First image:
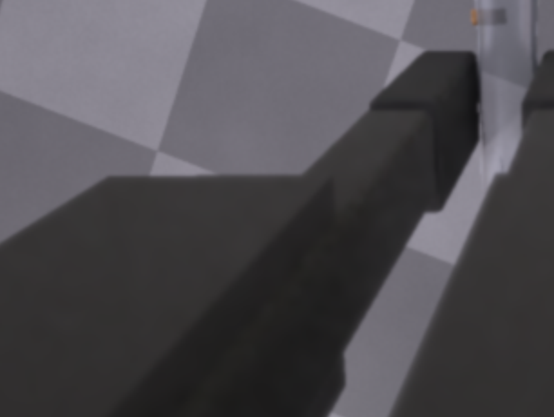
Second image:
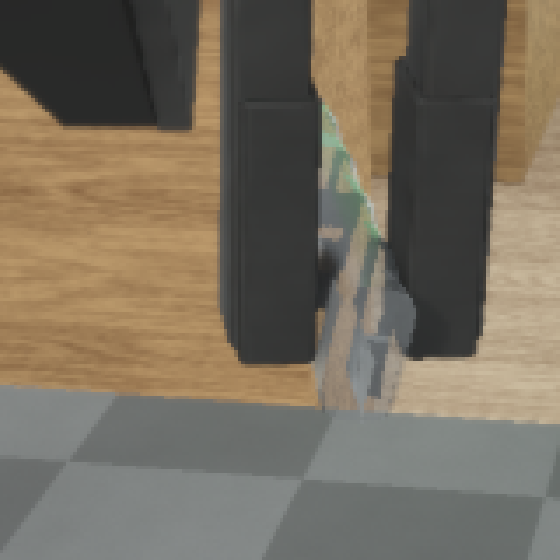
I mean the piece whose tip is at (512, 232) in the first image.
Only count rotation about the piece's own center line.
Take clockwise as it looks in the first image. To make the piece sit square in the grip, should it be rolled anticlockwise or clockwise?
clockwise
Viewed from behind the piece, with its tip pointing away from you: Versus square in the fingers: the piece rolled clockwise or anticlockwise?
anticlockwise
